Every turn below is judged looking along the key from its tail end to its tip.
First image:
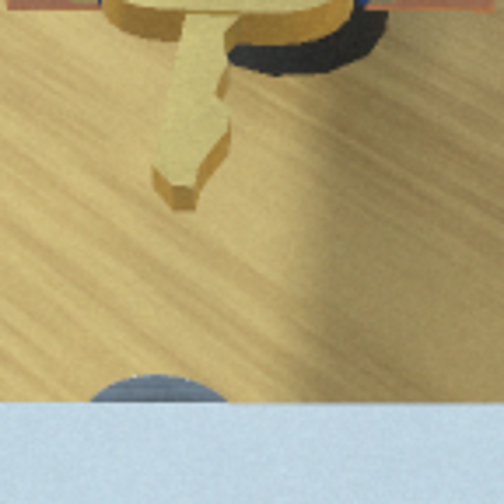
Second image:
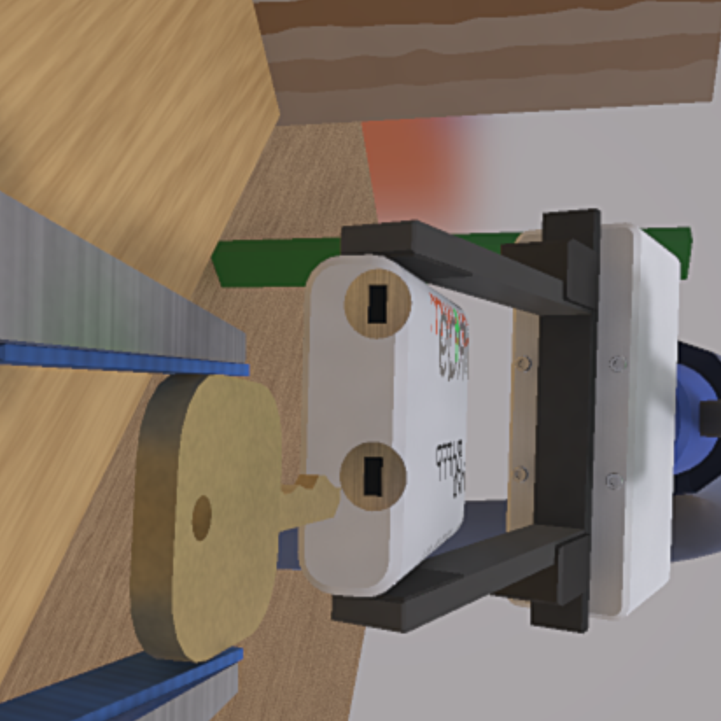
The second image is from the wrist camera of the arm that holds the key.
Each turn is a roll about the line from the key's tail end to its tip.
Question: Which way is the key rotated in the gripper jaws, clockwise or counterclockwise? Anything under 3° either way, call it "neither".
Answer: neither
